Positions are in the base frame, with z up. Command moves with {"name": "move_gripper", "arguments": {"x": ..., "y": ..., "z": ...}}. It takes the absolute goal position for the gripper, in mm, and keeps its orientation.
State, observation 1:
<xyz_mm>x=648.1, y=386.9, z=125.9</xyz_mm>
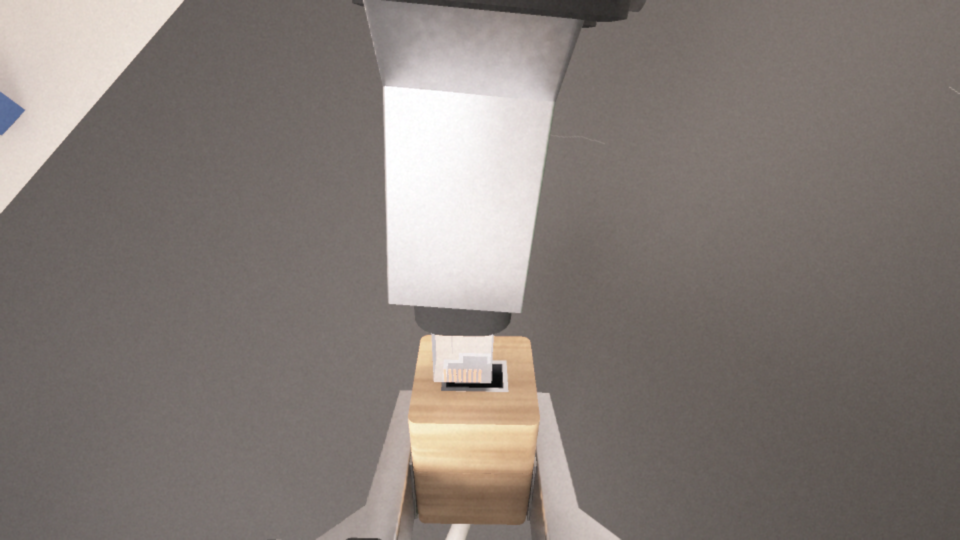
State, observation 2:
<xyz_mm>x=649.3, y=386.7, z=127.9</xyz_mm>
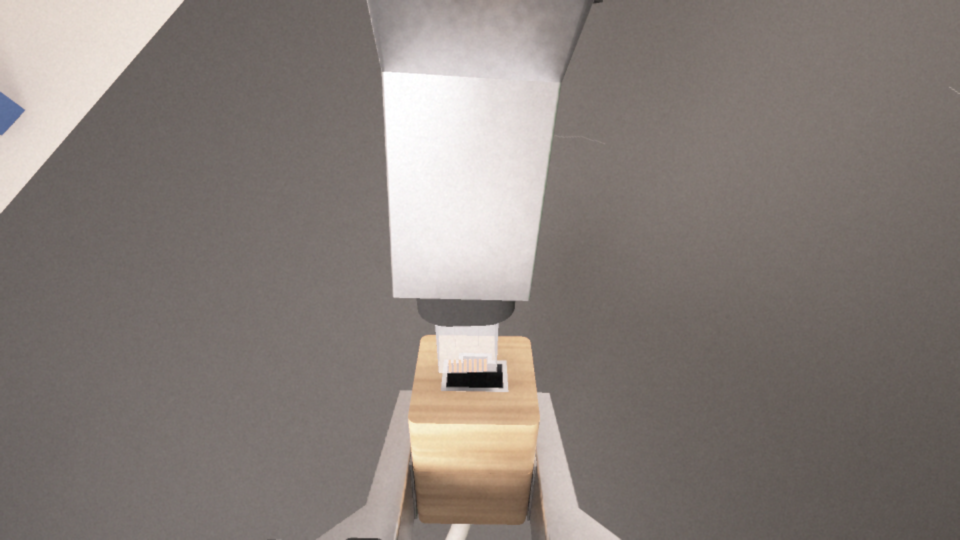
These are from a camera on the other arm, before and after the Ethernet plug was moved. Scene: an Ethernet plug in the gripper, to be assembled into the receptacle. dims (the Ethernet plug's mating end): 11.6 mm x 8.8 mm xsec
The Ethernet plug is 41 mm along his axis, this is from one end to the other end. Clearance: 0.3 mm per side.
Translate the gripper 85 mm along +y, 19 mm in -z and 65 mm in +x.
{"name": "move_gripper", "arguments": {"x": 714.3, "y": 471.7, "z": 108.9}}

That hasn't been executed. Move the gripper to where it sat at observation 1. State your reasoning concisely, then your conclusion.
Now at x=649.3, y=386.7, z=127.9
Move by x=-1.2, y=0.2, z=-2.0
x: 649.3 - 1.2 = 648.1
y: 386.7 + 0.2 = 386.9
z: 127.9 - 2.0 = 125.9
Answer: {"name": "move_gripper", "arguments": {"x": 648.1, "y": 386.9, "z": 125.9}}
